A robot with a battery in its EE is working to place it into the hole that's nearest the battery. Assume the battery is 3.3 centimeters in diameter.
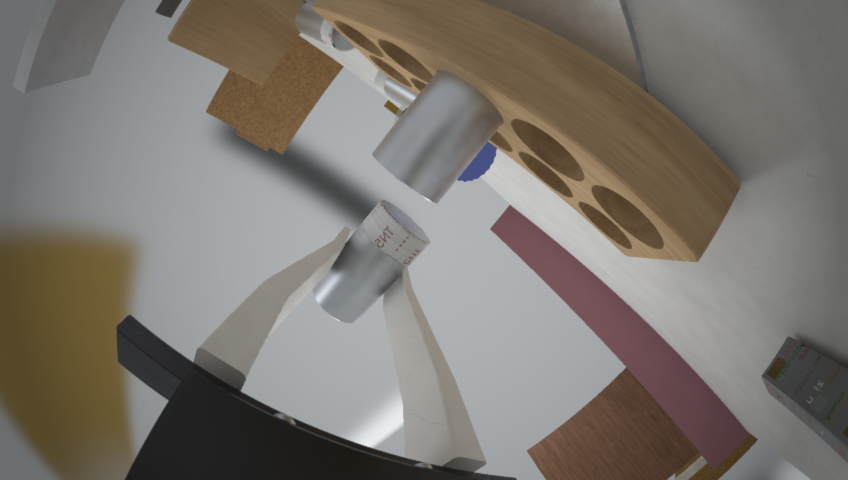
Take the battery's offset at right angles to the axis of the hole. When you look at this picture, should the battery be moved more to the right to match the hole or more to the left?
right
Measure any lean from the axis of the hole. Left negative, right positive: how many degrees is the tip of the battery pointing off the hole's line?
3.4°
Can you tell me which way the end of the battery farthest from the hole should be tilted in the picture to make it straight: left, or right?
Right
